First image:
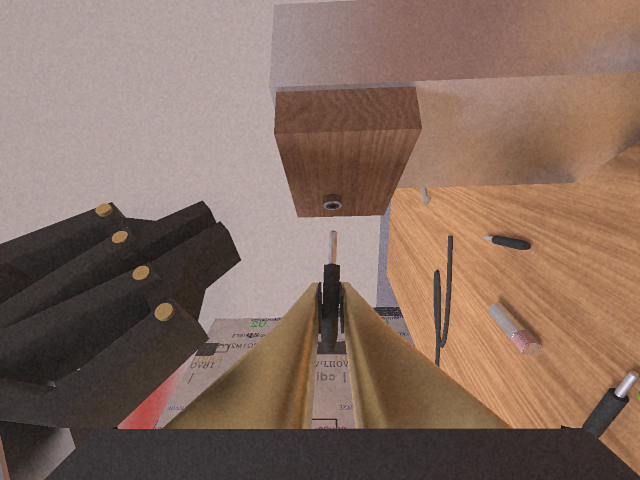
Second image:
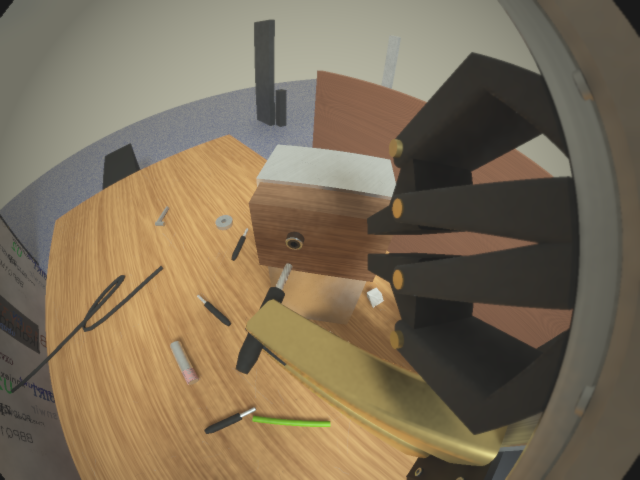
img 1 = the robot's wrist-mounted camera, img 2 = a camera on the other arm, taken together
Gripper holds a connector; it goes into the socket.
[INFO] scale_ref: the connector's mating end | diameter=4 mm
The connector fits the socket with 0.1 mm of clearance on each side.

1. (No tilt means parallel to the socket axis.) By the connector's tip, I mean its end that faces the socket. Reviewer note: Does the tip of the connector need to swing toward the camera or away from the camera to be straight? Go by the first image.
The tip needs to swing 7° away from the camera.

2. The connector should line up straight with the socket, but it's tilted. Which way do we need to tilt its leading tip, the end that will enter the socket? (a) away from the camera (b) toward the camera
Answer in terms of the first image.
a

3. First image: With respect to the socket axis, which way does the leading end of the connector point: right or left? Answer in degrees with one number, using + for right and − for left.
4

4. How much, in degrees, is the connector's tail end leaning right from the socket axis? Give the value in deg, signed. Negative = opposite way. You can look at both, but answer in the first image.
-4
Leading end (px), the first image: (333, 231)
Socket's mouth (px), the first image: (332, 206)
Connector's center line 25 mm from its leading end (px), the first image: (331, 278)
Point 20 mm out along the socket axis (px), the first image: (333, 240)
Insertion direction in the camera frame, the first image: [-0.01, -0.95, 0.32]
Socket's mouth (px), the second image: (293, 244)
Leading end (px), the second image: (289, 265)
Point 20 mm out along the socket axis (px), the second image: (286, 273)
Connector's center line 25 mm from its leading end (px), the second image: (271, 303)
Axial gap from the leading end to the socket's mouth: 14.8 mm
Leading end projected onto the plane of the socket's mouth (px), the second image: (294, 244)
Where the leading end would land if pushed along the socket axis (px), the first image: (332, 205)
